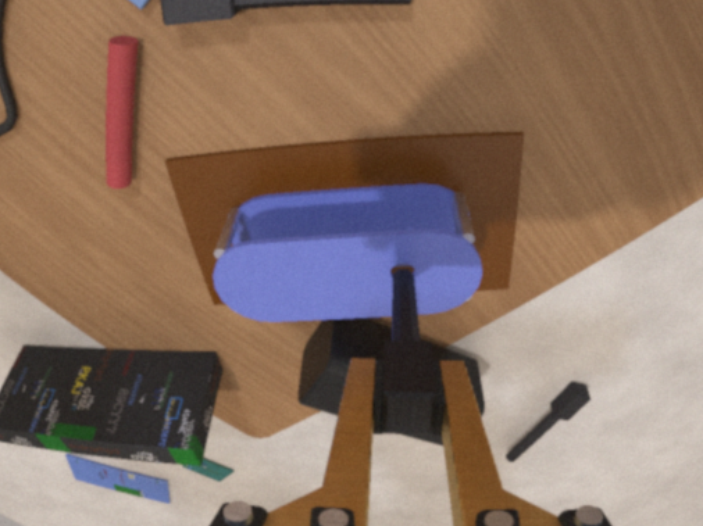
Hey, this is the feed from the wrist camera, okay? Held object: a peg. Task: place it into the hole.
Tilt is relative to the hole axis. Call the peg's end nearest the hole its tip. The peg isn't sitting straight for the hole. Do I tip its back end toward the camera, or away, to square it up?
Away
